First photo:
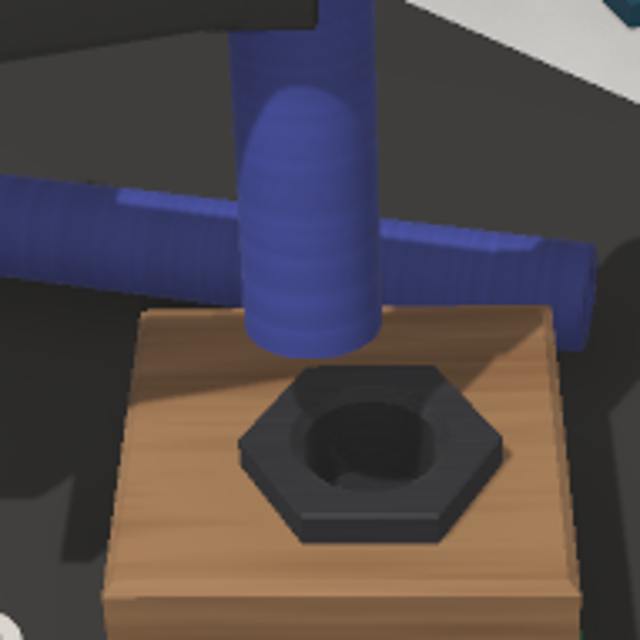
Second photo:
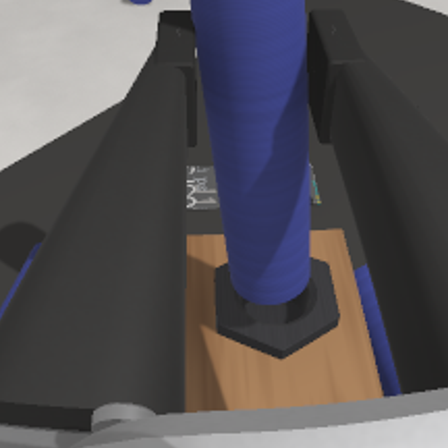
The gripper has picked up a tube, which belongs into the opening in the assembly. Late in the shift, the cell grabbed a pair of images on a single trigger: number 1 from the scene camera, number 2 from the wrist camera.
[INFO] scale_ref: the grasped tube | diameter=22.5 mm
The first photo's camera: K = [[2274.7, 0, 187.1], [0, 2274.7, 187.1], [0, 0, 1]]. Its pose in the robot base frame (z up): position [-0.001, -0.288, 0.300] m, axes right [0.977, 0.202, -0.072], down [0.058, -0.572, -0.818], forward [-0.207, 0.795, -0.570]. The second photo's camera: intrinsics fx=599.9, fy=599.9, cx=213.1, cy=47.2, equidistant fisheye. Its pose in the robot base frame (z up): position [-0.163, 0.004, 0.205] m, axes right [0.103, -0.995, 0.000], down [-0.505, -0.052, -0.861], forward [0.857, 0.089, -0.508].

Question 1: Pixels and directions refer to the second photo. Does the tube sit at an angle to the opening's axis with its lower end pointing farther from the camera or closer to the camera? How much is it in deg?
farther, 1 degree

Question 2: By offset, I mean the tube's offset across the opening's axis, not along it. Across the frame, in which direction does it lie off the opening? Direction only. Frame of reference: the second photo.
left

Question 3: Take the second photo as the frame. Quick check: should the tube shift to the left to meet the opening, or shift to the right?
It should shift to the right.

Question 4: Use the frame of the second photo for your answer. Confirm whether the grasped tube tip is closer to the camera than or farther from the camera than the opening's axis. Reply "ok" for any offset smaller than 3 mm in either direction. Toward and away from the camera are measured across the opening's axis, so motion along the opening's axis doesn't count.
closer

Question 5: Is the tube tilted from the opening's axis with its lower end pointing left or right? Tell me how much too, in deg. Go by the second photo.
right, 6 degrees
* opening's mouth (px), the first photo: [369, 436]
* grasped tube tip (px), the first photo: [313, 321]
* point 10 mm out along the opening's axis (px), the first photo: [368, 391]
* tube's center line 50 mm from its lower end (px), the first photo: [301, 44]
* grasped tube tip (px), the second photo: [270, 272]
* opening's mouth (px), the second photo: [275, 292]
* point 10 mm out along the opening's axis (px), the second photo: [278, 273]
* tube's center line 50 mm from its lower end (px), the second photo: [259, 138]
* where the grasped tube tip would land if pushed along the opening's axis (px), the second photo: [265, 314]
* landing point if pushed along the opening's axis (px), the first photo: [318, 421]

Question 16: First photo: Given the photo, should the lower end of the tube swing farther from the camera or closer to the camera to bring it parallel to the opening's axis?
farther

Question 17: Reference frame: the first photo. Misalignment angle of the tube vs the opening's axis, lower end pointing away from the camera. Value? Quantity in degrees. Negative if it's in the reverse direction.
-6
